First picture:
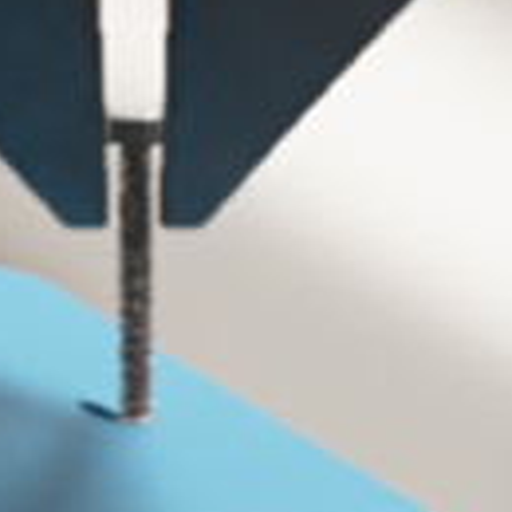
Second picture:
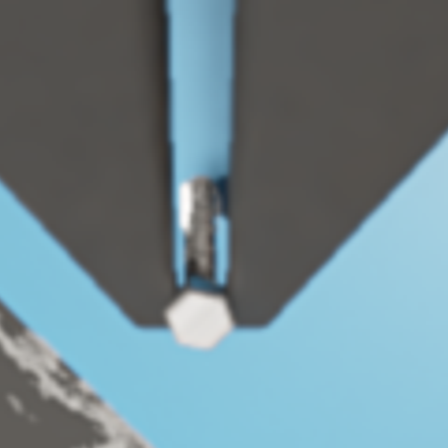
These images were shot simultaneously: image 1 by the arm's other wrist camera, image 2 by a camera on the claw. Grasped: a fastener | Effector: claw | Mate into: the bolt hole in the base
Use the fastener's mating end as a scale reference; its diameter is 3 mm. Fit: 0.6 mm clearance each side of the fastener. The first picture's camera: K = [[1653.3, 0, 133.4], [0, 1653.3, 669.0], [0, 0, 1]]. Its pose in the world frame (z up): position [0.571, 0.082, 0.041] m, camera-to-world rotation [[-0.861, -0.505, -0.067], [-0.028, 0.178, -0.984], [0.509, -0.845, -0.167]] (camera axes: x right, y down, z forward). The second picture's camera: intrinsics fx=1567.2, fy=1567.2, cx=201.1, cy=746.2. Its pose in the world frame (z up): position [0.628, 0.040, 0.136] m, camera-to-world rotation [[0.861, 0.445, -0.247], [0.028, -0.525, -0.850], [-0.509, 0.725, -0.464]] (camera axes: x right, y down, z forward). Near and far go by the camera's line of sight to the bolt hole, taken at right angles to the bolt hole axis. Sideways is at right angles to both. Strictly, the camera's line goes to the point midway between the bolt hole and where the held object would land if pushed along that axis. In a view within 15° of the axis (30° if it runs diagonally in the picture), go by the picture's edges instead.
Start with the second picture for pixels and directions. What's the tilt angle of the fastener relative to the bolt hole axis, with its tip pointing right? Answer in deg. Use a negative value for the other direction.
-16.4

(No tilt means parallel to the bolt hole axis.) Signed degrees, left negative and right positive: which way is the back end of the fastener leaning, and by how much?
+16.4°

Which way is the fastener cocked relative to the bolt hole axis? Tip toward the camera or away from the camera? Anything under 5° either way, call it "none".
Away

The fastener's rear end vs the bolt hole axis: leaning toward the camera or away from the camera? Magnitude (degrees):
Toward, 14.2°

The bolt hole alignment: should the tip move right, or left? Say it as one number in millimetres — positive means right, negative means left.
2.4

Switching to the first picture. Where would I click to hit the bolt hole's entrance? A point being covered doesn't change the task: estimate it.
(102, 411)

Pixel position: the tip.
(135, 418)

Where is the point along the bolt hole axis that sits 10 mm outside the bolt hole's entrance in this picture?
(148, 295)

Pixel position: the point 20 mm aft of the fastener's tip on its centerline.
(135, 159)

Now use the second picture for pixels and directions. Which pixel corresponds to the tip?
(200, 190)

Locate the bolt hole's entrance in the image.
(230, 198)

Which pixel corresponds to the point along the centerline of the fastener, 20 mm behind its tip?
(200, 299)

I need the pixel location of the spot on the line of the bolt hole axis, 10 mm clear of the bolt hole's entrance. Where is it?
(188, 248)

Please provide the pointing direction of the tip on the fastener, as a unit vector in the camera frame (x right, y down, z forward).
[0.00, -0.69, 0.73]

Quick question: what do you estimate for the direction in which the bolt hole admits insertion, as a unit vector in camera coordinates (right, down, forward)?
[0.37, -0.65, 0.67]

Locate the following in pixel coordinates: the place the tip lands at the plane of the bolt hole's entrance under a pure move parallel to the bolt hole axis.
(203, 187)

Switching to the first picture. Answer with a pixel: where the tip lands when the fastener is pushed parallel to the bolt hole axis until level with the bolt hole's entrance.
(132, 425)

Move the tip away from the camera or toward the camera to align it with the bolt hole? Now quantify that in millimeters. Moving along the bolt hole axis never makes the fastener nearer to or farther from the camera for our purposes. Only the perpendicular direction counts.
Away, 0.4 mm

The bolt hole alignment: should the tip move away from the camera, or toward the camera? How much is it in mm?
Away, 0.4 mm
